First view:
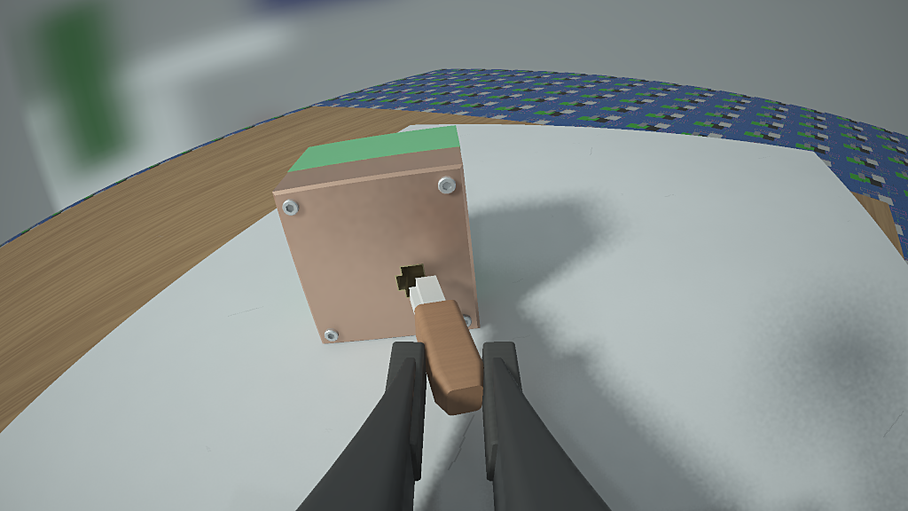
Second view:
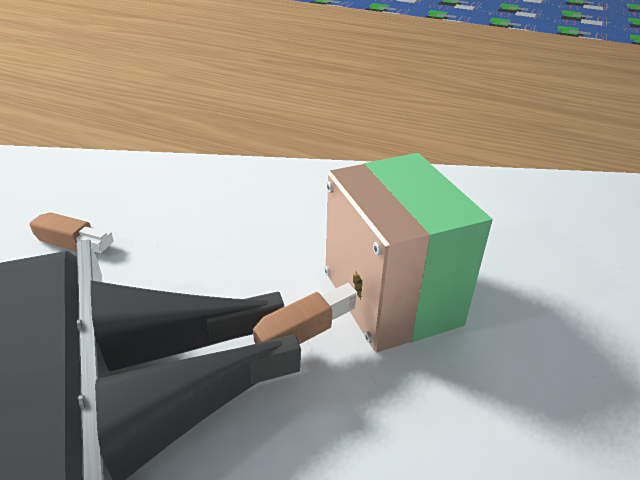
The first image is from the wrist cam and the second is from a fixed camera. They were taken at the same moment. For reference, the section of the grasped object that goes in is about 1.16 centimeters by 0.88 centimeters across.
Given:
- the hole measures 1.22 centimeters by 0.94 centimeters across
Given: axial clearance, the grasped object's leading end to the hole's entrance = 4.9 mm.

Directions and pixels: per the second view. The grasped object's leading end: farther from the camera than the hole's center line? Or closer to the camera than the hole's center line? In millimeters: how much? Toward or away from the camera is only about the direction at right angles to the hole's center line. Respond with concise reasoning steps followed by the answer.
The second view: tip at (352,295), hole at (358,285)
The first view: tip at (426,291), hole at (414,281)
Let g be the gap along the axis, d the offset away from the second view's camera, and s the offset downward in the second view
s ≈ 3.6 mm
In the second view it looks 3.9 mm out along the axis: 0.94 g + 0.35 d = 3.9
In the first view it looks 4.0 mm across the axis (right is positive): -0.53 d + 0.85 s = 4.0
Solving: g = 4.8 mm, d = -1.8 mm
So: 1.8 mm closer
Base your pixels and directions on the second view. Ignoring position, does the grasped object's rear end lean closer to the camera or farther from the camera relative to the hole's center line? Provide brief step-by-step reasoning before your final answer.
If it were straight, the grasped object would be seen about 71° from end-on
It's seen about 65° from end-on
Its rear end leans 71 - 65 = 6° closer to the camera, so its tip points farther from the camera
So: closer
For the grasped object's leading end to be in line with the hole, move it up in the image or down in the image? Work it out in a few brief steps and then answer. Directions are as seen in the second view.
Tip at (352,295), hole at (358,285)
Gap along the axis ≈ 4.9 mm
Pushed straight in, it lands at (361,292)
Its miss has a component of 7.9 px down in the image
Scale that way ≈ 2.21 px/mm
Offset = 7.9 / 2.21 = 3.6 mm
So: up
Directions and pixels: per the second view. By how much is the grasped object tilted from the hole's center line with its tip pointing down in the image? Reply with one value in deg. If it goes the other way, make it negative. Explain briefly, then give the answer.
Tip at (352,295)
30 mm back along its center line: (295,324)
If it were straight, that would be at (288,312)
The difference has a component of 12.6 px down in the image
At about 2.35 px/mm, that's 12.6 / 2.35 = 5.4 mm
Its rear end leans asin(5.4 / 30) = 10° that way, so its tip points up in the image
So: -10
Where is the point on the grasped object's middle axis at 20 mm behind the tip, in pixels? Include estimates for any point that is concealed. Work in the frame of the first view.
(439,330)
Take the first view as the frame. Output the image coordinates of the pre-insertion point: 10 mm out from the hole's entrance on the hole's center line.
(413,298)
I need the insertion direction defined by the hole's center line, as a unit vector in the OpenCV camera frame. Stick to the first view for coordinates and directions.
[-0.04, -0.51, 0.86]
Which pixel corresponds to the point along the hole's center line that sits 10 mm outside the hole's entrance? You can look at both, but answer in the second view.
(338,290)
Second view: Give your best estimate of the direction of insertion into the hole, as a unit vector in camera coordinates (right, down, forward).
[0.93, -0.22, 0.30]
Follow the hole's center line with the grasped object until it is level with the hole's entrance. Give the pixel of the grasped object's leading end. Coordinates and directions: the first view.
(426,282)
